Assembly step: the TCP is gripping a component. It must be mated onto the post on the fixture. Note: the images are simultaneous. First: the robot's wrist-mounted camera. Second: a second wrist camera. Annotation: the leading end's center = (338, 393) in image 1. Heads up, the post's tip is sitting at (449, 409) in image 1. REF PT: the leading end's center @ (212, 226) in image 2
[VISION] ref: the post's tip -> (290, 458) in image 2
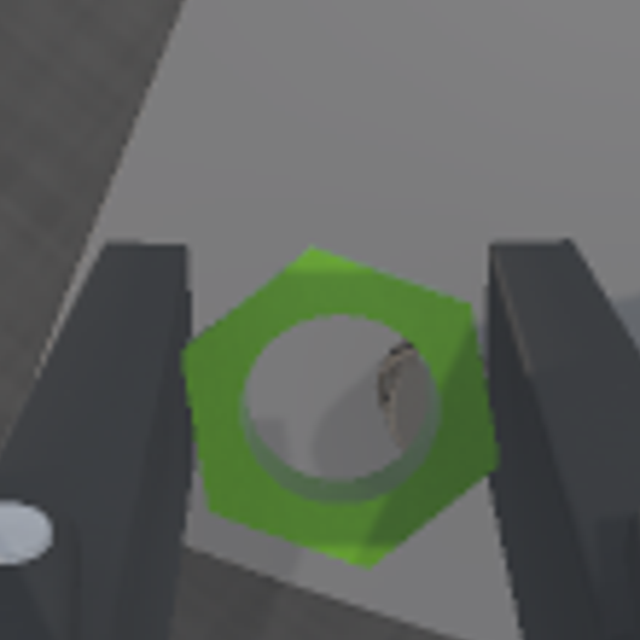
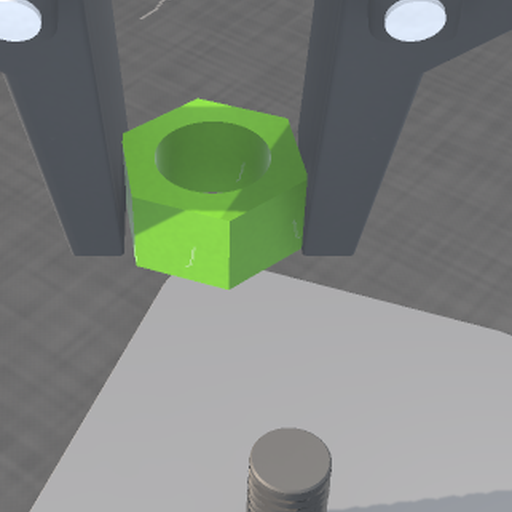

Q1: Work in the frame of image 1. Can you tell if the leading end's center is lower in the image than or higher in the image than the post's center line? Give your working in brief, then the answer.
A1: Leading end at (338, 393), post at (449, 409)
Gap along the axis ≈ 37.1 mm
Pushed straight on, it lands at (332, 349)
Its miss has a component of 60.7 px up in the image
Scale that way ≈ 10.31 px/mm
Offset = 60.7 / 10.31 = 5.9 mm
Answer: higher
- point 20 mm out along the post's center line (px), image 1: (469, 438)
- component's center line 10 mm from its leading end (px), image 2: (212, 157)
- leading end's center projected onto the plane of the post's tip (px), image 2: (212, 425)
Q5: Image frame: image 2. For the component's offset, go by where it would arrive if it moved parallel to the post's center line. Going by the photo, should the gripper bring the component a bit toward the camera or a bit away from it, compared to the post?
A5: A bit toward the camera, 5.3 mm.
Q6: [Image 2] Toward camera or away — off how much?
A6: 5.3 mm away from the camera.
